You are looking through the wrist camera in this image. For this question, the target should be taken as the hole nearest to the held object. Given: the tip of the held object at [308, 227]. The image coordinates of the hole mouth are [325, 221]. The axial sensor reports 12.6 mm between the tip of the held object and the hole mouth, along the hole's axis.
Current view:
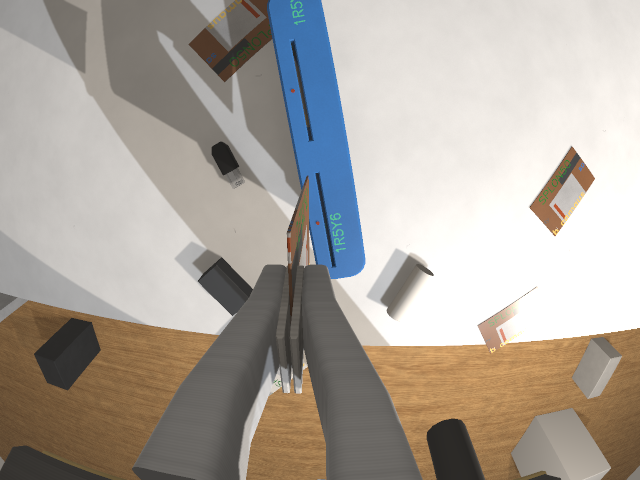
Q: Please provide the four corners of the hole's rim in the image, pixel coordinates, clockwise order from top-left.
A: [315, 174], [318, 173], [334, 265], [331, 265]
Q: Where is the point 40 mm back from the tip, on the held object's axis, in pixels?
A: [303, 258]
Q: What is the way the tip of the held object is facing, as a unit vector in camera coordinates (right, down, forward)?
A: [0.02, -0.35, 0.94]
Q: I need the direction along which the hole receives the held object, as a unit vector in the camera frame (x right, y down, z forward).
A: [0.02, -0.34, 0.94]
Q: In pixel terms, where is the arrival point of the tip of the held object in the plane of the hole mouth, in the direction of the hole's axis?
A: [309, 220]
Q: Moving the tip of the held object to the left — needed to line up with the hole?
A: no
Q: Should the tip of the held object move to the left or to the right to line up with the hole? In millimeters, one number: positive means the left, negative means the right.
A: -8.9
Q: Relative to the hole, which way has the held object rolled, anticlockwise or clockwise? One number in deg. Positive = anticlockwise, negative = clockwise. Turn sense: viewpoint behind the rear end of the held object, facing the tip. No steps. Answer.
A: -10
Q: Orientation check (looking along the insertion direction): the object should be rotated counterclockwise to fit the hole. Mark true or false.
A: True
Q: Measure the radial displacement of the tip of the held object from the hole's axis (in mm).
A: 8.9 mm
